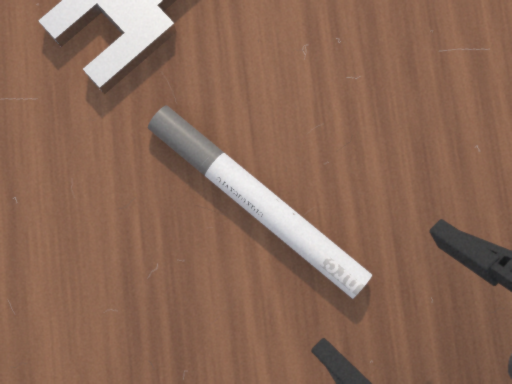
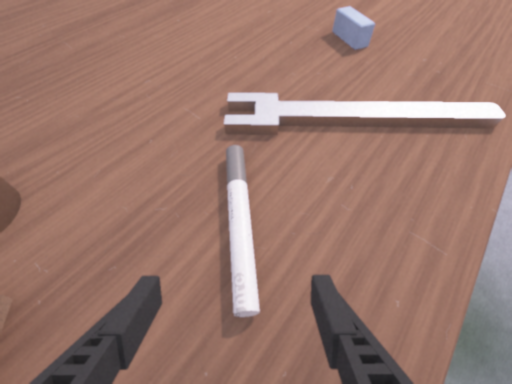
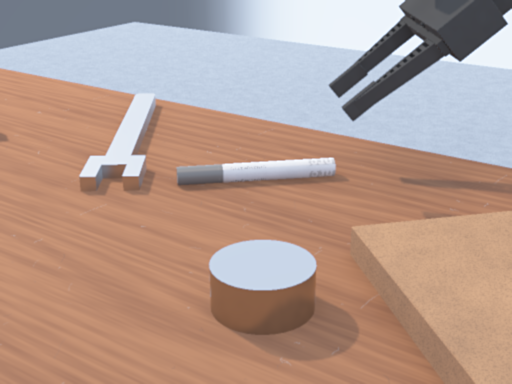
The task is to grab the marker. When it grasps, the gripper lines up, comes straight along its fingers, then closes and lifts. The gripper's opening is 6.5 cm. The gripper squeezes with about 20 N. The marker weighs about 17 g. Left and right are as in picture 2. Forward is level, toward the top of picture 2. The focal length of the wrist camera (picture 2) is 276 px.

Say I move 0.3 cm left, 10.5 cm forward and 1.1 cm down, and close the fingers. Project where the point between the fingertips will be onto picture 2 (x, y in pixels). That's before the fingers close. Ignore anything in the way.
(239, 140)

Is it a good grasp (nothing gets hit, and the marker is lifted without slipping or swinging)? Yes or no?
No

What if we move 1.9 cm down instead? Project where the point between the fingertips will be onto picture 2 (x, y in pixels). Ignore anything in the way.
(238, 301)
